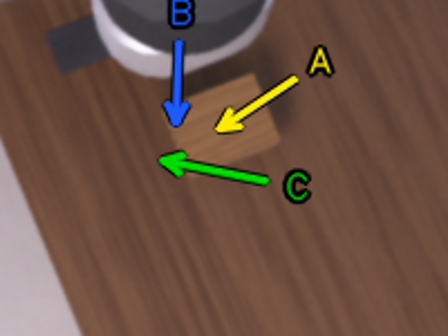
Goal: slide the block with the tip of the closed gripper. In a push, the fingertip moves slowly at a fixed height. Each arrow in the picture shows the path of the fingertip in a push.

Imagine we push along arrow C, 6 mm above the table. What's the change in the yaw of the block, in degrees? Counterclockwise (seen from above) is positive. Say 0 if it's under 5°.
-25
